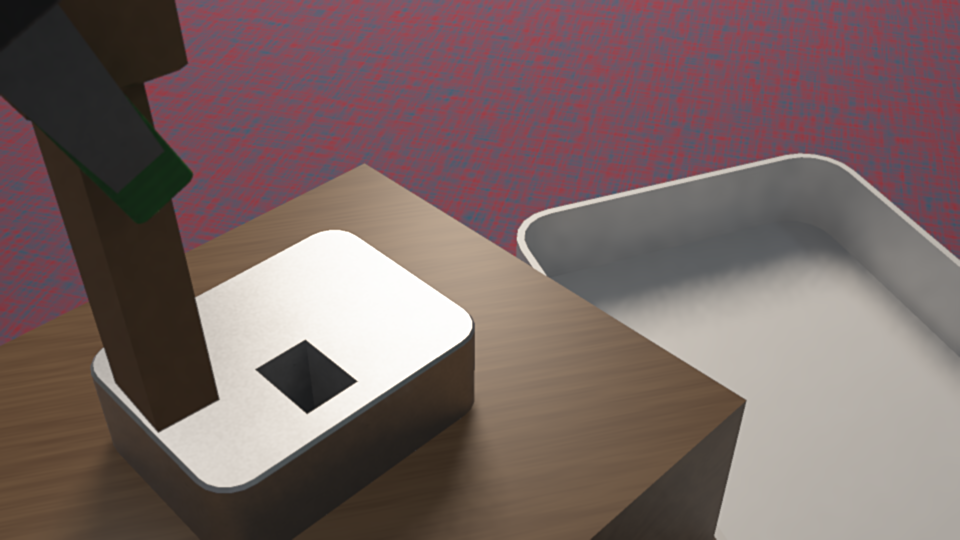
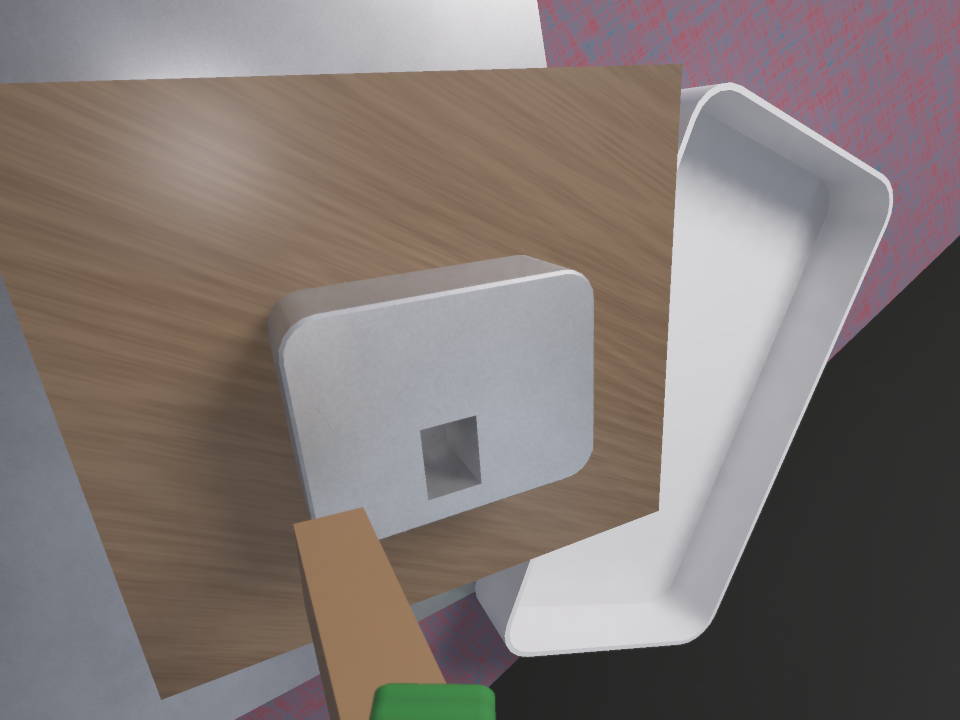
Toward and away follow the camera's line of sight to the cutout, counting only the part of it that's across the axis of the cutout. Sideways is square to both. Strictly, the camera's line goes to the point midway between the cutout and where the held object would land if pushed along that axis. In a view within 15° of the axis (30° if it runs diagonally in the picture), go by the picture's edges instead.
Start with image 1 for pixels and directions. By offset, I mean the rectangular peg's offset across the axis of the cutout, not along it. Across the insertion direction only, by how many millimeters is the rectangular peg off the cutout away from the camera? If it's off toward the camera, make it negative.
-14 mm
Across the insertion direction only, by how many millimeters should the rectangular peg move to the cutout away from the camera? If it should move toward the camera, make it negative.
+14 mm
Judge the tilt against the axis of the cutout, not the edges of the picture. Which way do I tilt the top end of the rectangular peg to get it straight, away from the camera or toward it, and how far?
Toward the camera, 2 degrees
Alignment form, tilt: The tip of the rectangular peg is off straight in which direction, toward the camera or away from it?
The tip is off straight by 2° toward the camera.
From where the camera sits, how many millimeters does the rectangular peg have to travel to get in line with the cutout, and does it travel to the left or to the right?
25 mm, to the right
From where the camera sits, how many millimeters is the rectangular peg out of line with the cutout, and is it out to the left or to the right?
25 mm, to the left
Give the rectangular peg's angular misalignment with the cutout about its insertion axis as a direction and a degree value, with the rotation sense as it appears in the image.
clockwise 4 deg
